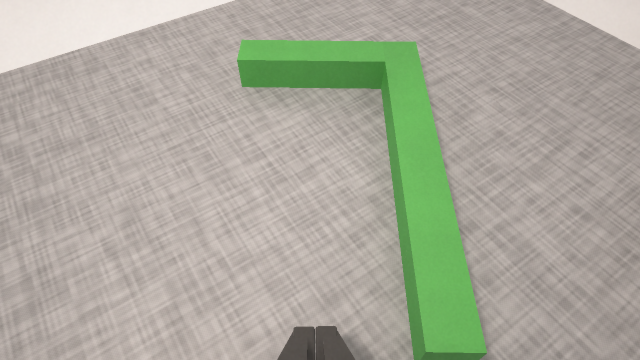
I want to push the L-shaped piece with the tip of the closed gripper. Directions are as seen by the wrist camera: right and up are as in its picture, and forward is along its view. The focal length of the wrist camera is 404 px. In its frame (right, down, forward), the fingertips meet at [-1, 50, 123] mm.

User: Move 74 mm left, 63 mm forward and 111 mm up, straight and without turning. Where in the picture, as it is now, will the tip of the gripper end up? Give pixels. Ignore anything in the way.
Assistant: [156, 48]

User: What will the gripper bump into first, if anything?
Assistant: Nothing

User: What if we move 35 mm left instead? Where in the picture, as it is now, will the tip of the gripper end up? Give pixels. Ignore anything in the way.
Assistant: [199, 343]

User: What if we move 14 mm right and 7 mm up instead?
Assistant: [360, 319]
